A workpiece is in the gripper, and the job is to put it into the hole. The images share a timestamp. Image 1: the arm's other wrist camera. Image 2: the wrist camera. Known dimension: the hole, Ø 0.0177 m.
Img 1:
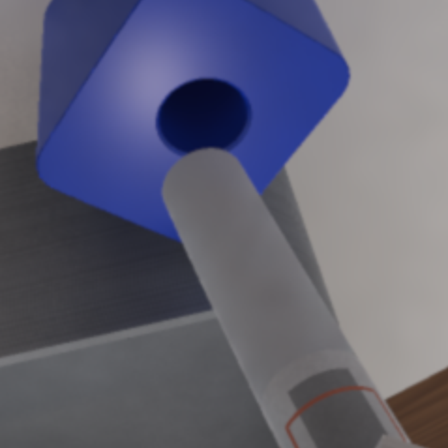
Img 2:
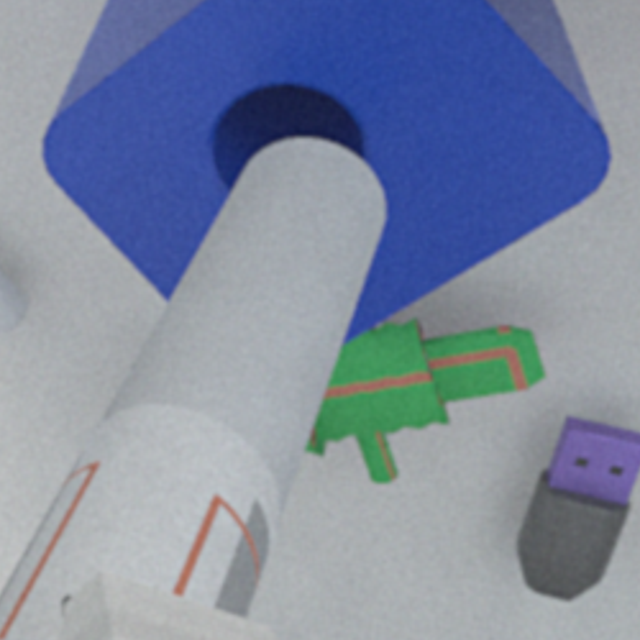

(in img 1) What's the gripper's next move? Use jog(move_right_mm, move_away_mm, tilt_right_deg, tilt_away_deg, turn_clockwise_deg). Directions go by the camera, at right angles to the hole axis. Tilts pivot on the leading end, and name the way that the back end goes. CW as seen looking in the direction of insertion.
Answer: jog(3.0, -2.4, -9, 1, 0)
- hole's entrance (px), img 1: (204, 119)
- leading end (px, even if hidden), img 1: (201, 182)
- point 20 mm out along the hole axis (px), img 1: (218, 180)
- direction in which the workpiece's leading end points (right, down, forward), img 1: [-0.43, -0.59, 0.68]
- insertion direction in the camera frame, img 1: [-0.28, -0.64, 0.71]
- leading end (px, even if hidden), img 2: (311, 200)
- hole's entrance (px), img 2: (287, 154)
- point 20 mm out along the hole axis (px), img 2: (279, 230)
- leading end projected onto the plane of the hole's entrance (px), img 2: (315, 139)
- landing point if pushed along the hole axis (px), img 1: (191, 132)
